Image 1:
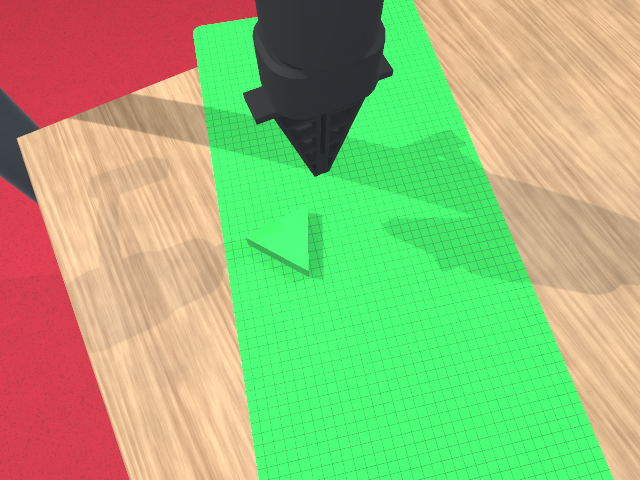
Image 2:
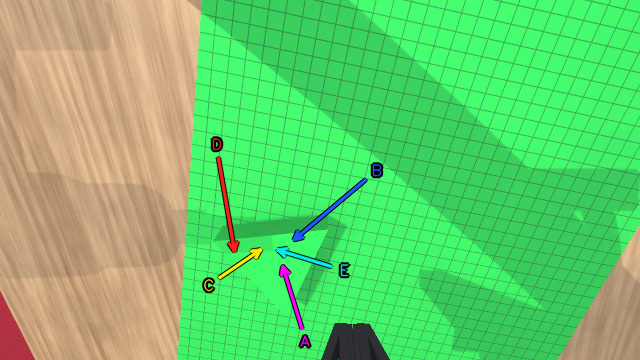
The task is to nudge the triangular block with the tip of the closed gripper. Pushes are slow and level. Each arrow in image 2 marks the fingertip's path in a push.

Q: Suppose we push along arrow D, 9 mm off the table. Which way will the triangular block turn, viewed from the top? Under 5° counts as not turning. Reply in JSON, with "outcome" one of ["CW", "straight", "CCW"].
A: {"outcome": "CCW"}
